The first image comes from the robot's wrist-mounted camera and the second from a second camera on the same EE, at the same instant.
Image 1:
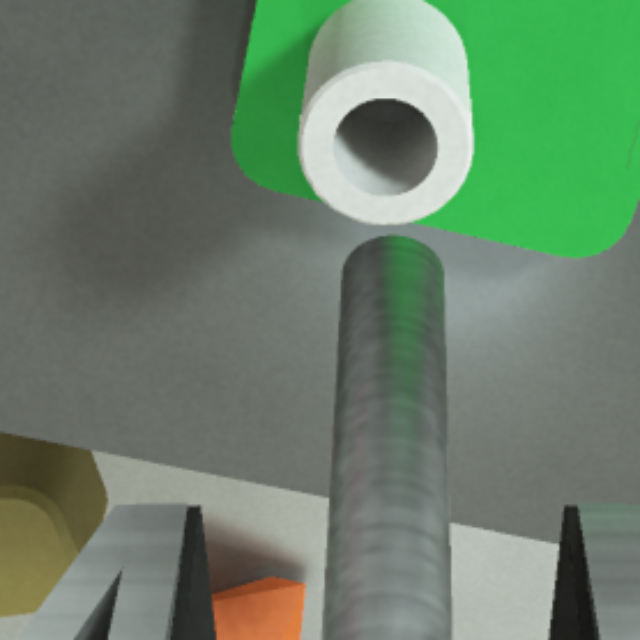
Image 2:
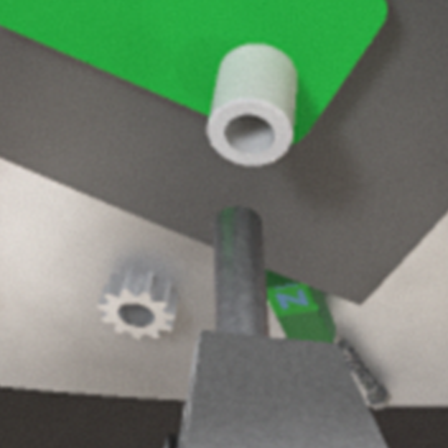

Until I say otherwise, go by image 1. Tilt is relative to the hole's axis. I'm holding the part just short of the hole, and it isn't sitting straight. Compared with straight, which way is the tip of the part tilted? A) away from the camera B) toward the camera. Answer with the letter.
B
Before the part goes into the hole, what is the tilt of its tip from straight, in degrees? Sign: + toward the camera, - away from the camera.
+8°
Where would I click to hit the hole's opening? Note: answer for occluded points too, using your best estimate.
(385, 148)
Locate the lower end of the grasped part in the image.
(393, 277)
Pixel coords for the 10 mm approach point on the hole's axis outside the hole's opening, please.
(383, 204)
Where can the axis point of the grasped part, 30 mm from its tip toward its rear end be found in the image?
(387, 611)
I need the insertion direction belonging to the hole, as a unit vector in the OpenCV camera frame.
[0.01, -0.60, 0.80]
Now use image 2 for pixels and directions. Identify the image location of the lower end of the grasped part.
(237, 223)
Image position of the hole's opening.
(249, 134)
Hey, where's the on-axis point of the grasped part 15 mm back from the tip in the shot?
(241, 306)
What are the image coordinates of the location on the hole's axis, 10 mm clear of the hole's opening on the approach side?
(243, 175)
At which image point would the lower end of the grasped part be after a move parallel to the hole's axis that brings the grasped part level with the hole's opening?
(250, 130)
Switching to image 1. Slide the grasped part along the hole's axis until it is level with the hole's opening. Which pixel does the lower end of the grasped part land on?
(395, 148)
